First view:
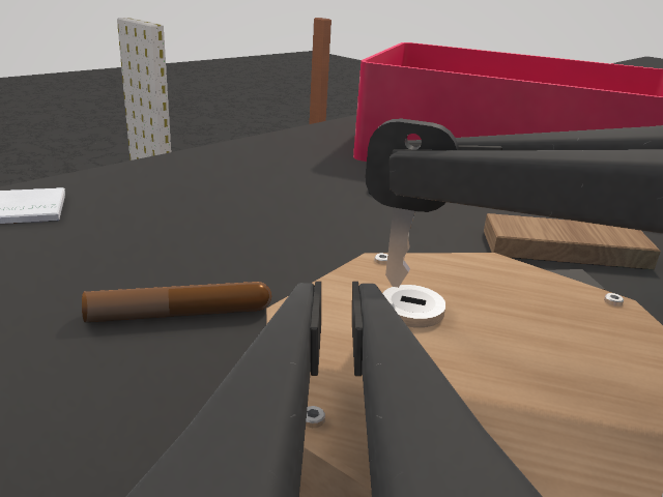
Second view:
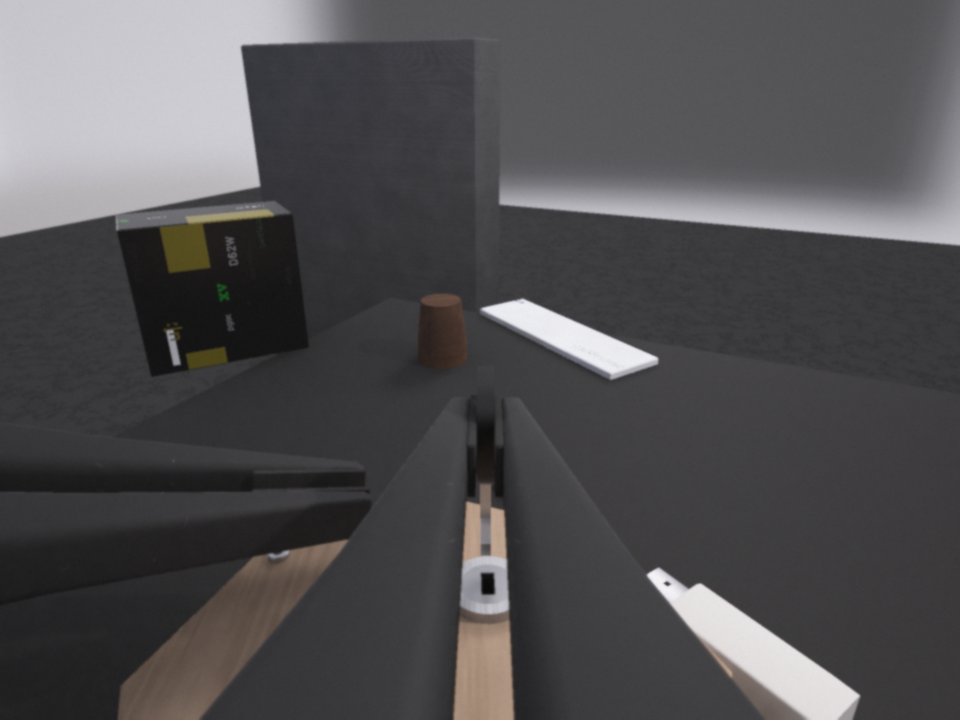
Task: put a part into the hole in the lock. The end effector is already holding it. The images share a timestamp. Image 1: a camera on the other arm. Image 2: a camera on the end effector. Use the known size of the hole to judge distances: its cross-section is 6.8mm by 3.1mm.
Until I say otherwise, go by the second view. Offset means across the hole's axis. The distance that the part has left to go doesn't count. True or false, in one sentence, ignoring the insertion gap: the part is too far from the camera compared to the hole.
True, it is too far from the camera.
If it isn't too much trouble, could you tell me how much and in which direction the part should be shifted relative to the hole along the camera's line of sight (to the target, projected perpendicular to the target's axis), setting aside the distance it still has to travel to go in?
5.1 mm toward the camera
